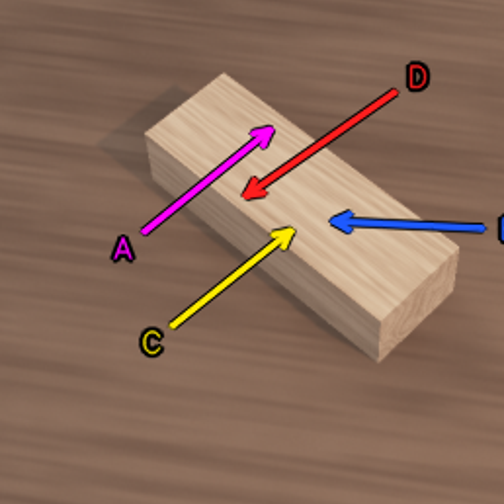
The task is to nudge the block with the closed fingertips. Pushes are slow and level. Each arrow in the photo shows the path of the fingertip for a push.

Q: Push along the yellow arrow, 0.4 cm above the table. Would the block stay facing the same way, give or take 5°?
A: Yes.
